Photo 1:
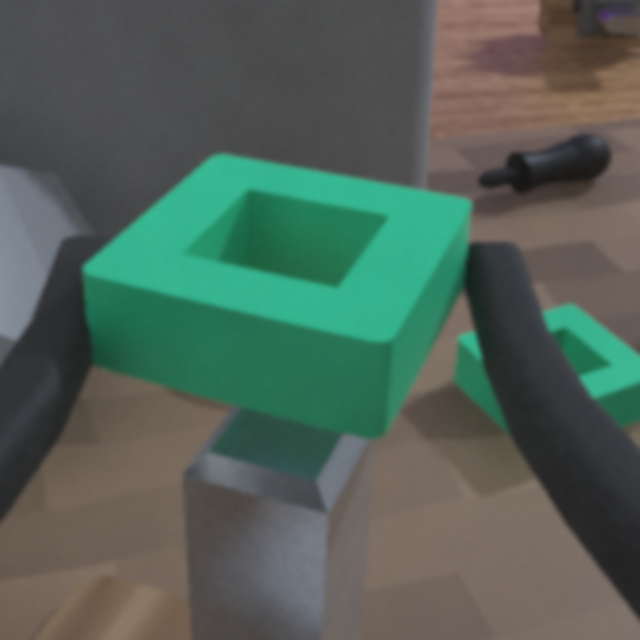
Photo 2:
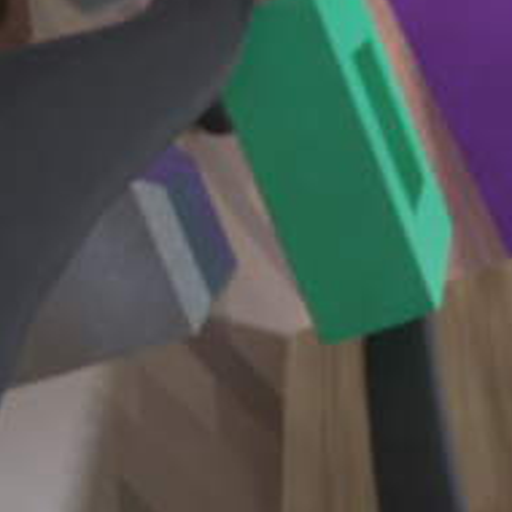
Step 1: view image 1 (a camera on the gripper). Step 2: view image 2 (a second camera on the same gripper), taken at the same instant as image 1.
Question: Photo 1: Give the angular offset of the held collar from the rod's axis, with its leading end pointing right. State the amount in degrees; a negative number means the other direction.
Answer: 0
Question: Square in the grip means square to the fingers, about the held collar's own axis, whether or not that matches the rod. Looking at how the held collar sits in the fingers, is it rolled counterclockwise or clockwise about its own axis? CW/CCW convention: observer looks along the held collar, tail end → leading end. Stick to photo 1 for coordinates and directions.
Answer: clockwise
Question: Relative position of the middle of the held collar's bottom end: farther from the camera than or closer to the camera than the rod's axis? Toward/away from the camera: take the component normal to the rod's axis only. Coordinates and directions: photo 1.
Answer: farther
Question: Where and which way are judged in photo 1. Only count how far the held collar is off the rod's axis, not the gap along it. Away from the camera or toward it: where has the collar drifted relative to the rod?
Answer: Away from it
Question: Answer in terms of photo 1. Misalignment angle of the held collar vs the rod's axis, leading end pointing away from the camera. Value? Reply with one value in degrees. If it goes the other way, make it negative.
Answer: 0
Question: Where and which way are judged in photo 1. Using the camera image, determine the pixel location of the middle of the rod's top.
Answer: (283, 434)
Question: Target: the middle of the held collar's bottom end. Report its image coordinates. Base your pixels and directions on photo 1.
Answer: (287, 325)
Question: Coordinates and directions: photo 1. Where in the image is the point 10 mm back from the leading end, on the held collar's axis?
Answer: (289, 240)
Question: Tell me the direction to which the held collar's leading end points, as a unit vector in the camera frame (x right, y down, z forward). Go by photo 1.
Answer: [-0.01, 0.92, 0.40]
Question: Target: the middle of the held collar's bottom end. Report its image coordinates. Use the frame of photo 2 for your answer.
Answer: (288, 159)
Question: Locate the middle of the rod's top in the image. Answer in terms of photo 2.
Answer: (202, 227)
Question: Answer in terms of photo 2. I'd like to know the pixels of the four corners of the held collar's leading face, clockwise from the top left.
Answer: (192, 29), (261, 3), (361, 256), (323, 352)
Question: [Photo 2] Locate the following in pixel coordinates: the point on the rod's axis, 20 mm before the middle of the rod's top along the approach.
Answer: (401, 156)
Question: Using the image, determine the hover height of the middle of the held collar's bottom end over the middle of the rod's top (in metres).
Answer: 0.0085 m
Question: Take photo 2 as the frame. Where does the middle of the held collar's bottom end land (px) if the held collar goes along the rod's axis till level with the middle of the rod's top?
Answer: (210, 187)
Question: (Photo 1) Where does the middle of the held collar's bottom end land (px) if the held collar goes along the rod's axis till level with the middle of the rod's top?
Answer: (286, 392)
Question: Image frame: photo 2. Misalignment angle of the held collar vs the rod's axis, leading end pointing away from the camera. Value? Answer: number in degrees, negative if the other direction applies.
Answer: 0
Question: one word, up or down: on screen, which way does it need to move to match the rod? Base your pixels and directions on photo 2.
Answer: down
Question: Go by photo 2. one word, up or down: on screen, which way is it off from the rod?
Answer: up
